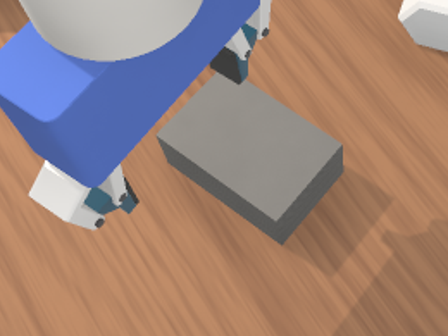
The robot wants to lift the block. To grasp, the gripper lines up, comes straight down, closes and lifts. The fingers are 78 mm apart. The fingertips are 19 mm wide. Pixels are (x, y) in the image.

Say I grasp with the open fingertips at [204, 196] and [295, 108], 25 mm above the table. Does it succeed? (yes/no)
yes
